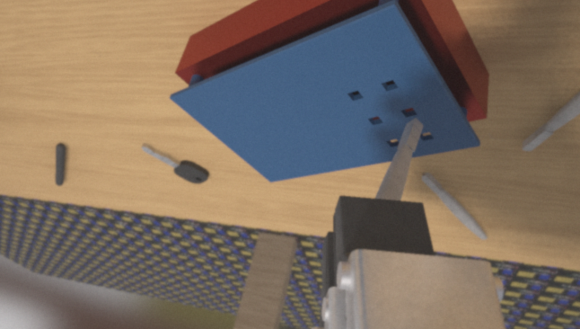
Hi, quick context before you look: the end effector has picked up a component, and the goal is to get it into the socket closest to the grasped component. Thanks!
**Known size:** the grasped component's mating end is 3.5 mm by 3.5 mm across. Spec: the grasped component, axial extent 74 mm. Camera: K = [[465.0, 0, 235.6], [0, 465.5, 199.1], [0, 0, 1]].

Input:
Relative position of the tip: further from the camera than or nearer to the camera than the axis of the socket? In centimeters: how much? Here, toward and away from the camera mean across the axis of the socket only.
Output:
nearer, 0.2 cm
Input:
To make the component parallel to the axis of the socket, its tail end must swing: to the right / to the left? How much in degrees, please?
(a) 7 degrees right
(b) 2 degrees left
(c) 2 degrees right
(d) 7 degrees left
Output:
a
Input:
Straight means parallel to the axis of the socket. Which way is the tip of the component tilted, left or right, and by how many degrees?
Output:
Right, 7 degrees
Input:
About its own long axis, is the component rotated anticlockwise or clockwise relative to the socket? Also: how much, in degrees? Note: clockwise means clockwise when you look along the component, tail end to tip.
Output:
Unclear from this view: probably between 0 degrees and 34 degrees anticlockwise. A closer look or another angle would help.
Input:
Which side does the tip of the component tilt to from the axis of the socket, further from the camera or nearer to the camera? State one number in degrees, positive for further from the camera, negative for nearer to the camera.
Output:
20
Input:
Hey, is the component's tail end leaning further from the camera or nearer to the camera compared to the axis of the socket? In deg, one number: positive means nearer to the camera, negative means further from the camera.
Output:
20
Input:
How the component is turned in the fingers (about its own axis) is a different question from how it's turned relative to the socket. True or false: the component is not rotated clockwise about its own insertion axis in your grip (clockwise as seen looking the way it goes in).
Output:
False
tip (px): (416, 121)
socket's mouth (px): (409, 112)
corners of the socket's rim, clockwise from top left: (400, 110), (412, 107), (417, 114), (405, 117)
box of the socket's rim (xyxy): [400, 107, 417, 117]
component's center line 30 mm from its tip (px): (394, 181)
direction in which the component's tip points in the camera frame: [0.44, -0.64, 0.63]
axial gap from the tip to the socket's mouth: 0.5 cm
